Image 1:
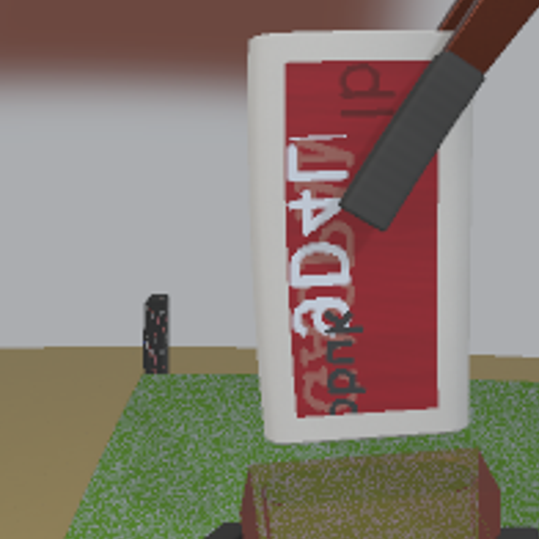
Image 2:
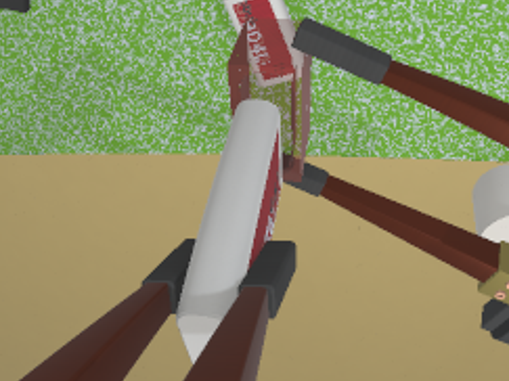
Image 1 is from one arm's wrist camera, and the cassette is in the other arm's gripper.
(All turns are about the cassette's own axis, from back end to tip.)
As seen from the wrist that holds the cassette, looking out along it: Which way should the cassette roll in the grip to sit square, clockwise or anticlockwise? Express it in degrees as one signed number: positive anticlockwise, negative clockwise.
6
